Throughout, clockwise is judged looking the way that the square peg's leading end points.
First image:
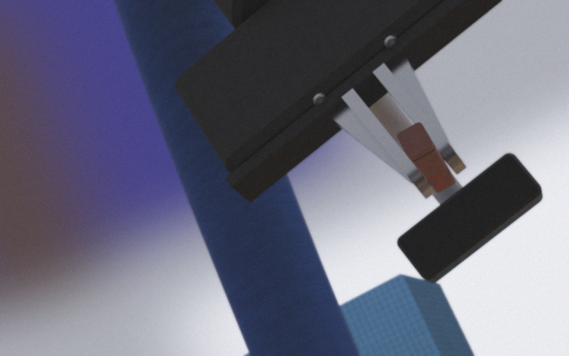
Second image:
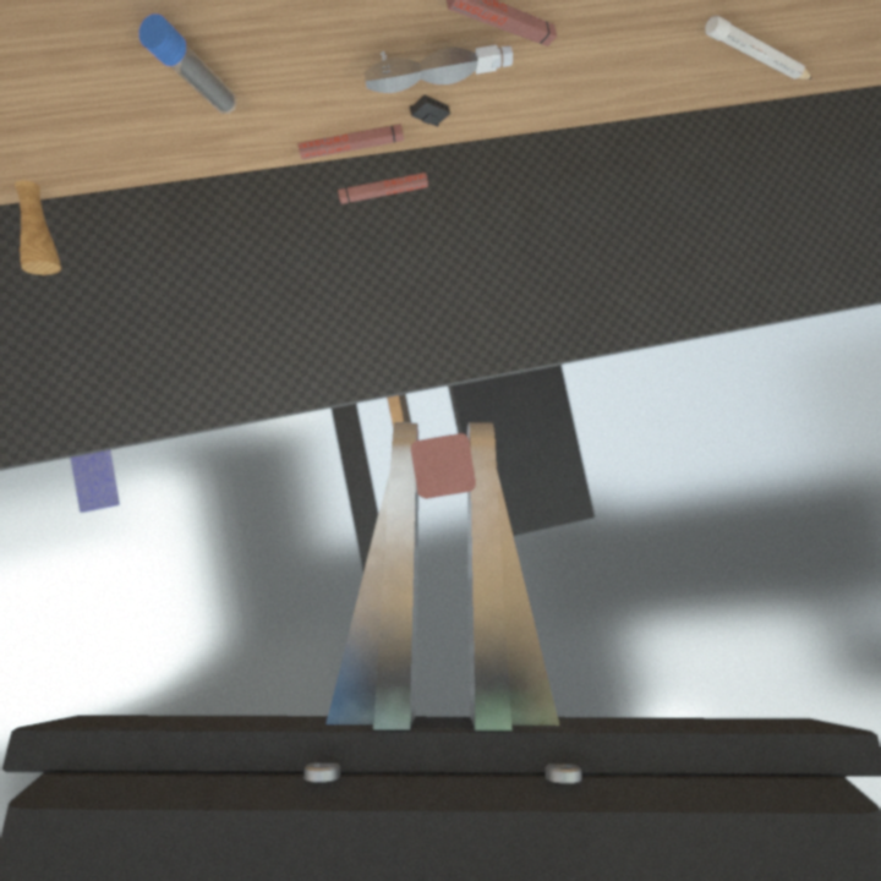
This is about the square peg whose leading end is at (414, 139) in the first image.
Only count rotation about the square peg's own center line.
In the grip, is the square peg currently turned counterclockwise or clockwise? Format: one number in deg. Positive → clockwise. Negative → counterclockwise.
-10
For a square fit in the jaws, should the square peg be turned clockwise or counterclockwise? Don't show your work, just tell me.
clockwise
